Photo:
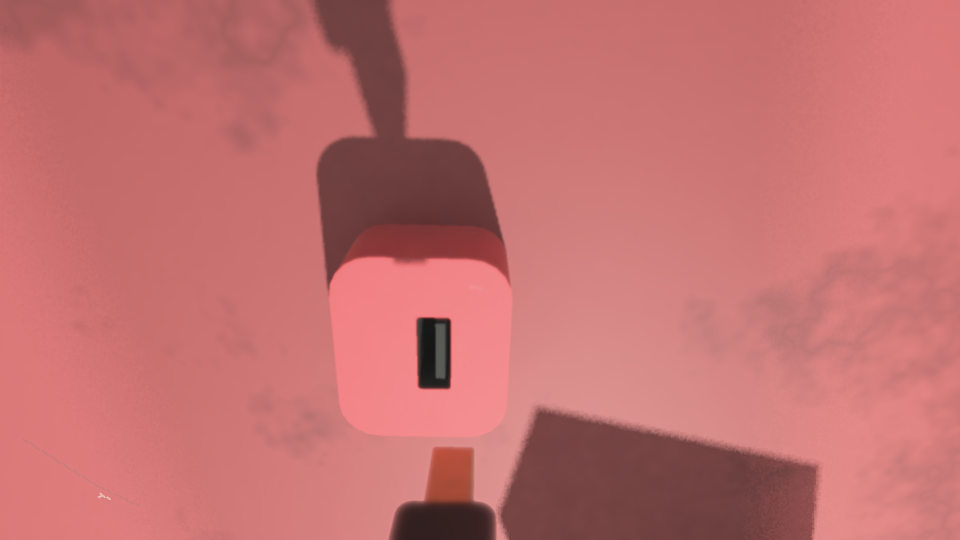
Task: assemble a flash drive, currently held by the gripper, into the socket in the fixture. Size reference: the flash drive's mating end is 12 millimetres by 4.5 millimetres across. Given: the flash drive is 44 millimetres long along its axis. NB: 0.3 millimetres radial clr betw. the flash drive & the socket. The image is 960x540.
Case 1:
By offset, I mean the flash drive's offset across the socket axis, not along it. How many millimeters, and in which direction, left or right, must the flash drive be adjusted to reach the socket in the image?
4 mm, left

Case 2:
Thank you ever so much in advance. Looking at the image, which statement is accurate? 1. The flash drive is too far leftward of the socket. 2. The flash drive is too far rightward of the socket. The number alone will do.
2

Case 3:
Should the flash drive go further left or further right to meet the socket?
left

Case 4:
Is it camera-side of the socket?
No.

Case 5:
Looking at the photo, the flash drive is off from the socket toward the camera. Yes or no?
No

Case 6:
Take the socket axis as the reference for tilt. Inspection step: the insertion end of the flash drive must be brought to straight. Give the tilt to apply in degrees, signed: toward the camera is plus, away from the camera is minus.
10°

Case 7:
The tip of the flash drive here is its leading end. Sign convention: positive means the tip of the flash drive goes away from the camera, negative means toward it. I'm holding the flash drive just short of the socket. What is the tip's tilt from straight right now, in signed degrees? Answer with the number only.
10

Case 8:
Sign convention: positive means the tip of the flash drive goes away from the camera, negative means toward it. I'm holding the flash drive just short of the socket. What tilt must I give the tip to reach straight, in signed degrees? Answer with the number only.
-10
